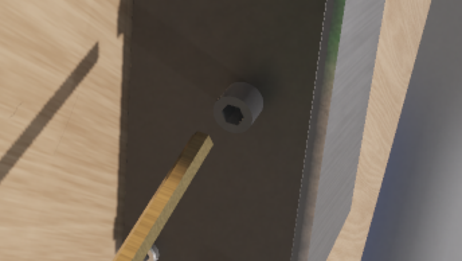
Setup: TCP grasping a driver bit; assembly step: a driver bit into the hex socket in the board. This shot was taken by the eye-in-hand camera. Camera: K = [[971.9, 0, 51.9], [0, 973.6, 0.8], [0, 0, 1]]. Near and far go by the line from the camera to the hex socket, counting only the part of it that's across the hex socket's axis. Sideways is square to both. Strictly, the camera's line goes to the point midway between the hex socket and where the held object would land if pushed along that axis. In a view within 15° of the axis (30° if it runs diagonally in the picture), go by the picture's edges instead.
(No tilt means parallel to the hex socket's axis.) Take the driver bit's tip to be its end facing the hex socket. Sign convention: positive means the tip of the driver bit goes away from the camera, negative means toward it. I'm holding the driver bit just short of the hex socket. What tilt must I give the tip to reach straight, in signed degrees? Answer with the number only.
9.5
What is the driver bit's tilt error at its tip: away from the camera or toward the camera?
The tip is off by 9.5° toward the camera.
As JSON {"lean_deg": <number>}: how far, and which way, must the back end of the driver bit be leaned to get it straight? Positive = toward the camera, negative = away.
{"lean_deg": 9.5}
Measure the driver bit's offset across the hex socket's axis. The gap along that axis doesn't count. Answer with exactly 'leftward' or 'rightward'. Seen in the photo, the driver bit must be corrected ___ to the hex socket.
rightward
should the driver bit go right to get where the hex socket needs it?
yes
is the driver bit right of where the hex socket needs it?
no
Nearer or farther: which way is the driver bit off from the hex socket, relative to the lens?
Farther
